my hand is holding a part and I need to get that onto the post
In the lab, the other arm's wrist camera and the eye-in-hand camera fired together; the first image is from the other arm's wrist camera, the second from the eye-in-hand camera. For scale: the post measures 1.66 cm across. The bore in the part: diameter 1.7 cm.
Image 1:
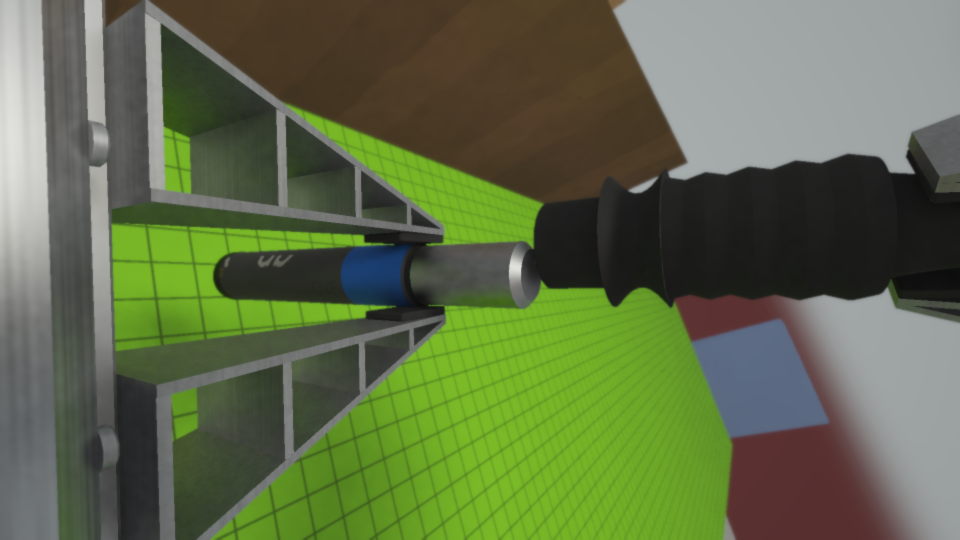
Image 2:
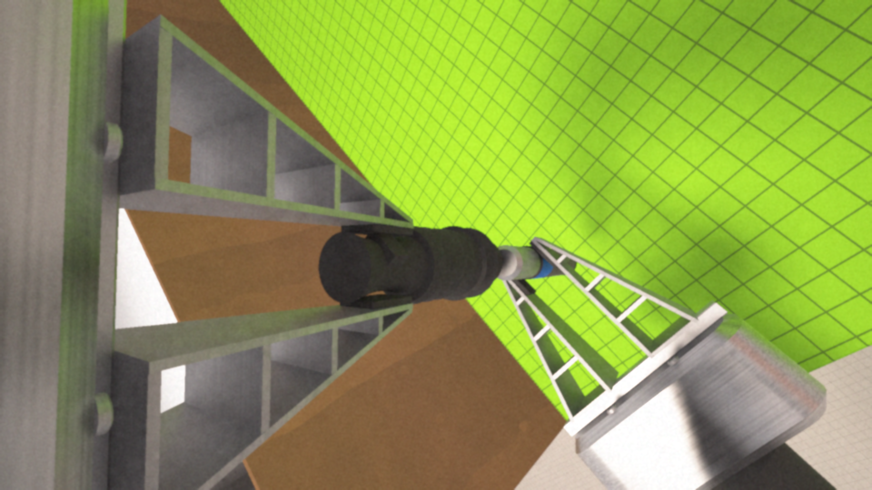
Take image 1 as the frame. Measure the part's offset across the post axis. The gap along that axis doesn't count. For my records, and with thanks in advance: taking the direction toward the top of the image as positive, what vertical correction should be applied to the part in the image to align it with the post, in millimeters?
-7.1 mm
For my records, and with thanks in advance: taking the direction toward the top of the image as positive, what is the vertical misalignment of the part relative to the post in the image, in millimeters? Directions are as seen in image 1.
+7.1 mm
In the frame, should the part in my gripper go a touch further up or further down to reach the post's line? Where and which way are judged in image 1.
down
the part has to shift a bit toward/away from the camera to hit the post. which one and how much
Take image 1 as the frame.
toward, 7.8 mm
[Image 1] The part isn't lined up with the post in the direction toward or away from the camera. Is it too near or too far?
Too far
